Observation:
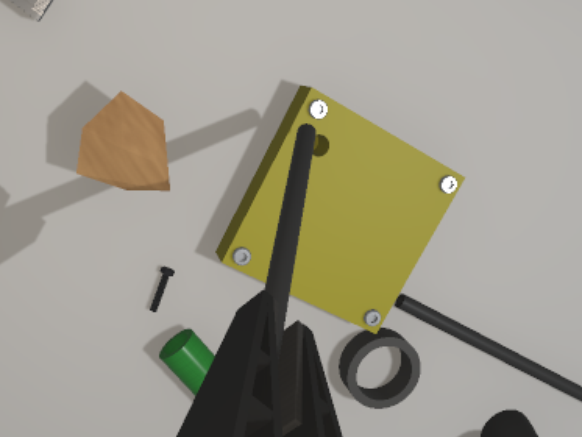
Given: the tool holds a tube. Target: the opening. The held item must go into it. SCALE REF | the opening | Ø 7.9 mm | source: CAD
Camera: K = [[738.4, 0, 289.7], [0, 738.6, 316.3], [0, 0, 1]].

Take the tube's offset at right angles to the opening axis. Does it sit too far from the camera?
No.
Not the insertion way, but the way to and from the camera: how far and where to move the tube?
9.4 mm farther from the camera
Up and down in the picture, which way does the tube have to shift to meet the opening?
Down
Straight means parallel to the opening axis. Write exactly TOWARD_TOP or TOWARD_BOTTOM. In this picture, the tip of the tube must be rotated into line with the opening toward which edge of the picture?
TOWARD_BOTTOM
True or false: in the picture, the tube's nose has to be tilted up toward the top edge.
False
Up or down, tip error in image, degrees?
Up 27°
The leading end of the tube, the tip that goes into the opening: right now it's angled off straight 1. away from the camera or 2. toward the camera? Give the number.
1
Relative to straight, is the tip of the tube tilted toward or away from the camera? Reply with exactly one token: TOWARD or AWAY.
AWAY
